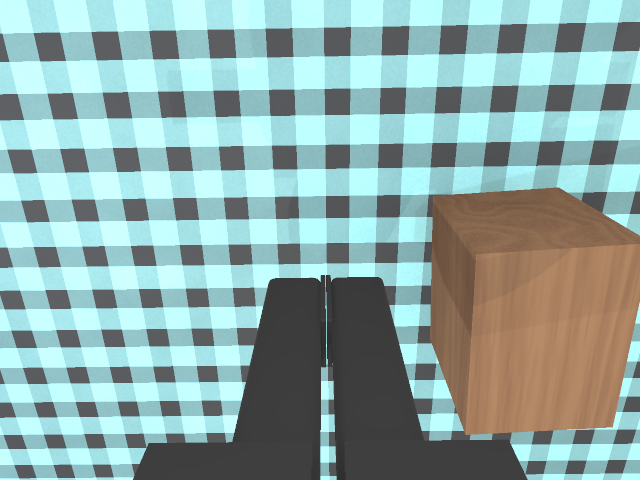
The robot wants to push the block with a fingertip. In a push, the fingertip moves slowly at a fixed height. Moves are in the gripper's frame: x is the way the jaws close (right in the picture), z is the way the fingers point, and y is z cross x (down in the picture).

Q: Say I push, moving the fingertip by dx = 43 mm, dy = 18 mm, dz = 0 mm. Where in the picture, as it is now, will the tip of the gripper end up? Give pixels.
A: (475, 348)

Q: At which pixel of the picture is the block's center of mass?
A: (515, 302)

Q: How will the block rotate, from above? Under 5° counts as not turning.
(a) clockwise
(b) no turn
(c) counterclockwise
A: c

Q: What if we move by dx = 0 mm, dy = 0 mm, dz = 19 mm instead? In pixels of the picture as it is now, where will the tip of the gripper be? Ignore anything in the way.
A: (325, 265)

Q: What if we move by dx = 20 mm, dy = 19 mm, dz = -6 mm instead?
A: (399, 365)
